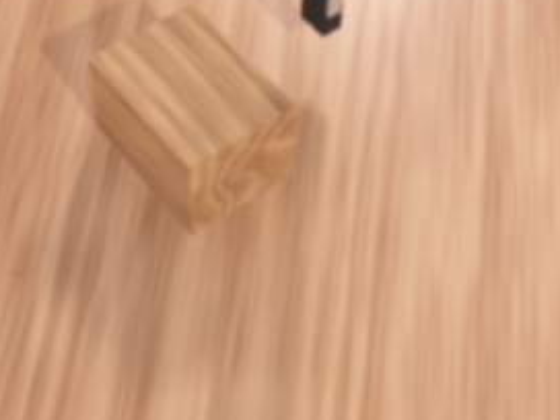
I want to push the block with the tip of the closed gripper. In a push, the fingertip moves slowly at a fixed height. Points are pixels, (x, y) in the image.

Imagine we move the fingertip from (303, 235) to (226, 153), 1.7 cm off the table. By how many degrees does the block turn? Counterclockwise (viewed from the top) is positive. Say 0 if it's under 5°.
0
